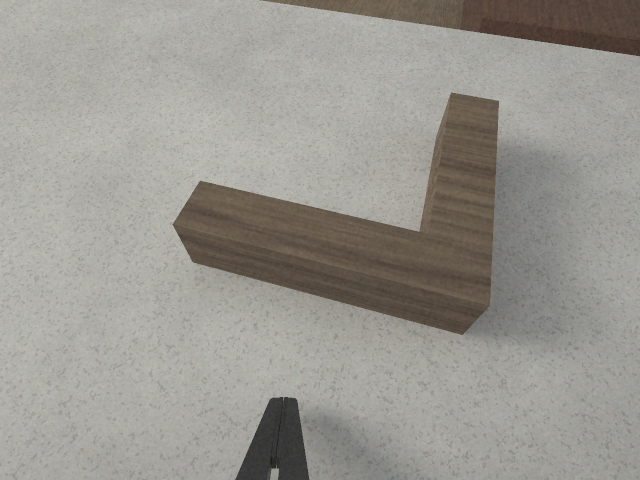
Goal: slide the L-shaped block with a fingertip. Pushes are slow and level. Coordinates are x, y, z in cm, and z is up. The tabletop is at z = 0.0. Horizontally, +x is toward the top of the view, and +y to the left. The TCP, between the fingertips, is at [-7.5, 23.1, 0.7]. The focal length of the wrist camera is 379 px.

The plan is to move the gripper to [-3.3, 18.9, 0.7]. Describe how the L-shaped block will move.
It slides, and turns counterclockwise by about 10° (seen from above).

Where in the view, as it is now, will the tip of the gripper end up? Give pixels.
[406, 277]

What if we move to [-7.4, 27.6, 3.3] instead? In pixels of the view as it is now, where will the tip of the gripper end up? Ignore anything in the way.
[89, 377]
